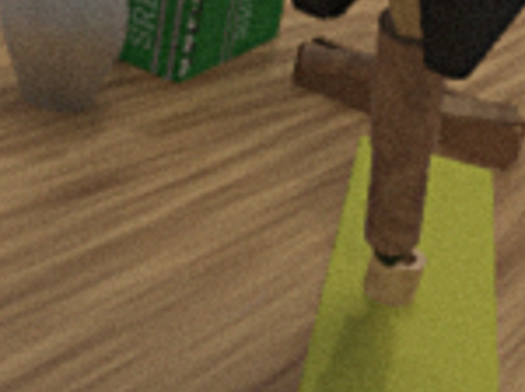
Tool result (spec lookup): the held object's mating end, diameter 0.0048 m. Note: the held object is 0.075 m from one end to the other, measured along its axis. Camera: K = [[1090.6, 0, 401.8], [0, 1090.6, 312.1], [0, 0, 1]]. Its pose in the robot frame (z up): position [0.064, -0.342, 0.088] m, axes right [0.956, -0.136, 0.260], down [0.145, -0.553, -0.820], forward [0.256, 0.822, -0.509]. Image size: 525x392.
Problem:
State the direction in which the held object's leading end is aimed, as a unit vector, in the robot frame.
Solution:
[0.20, 0.29, -0.94]
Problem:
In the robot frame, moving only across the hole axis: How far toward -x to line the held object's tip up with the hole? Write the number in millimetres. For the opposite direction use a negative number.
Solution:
-2.2
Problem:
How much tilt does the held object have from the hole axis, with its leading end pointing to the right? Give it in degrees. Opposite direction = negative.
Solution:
7
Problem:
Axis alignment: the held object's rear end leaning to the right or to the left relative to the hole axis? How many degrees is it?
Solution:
Left, 7°
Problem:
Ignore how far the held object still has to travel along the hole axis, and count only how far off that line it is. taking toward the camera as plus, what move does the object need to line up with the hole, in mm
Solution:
-3.7 mm
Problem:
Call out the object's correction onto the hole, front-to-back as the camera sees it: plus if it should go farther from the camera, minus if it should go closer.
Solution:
+3.7 mm
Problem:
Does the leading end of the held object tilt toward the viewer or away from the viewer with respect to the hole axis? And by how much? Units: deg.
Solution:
Away, 20°
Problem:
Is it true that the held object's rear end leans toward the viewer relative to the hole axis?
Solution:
Yes
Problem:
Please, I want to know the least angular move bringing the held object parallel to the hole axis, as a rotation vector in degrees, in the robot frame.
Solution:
[-17, 12, 0]
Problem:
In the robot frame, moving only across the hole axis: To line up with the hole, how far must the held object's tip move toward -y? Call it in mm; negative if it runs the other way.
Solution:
-3.2
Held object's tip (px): (389, 260)
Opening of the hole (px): (399, 254)
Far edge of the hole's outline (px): (401, 246)
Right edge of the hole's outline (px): (417, 260)
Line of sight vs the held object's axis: 43°
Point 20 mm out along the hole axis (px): (437, 131)
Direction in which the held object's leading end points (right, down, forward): [-0.09, 0.64, 0.77]
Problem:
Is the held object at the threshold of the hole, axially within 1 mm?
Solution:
Yes
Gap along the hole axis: 0.6 mm
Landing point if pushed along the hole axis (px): (387, 263)
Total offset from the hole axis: 3.9 mm
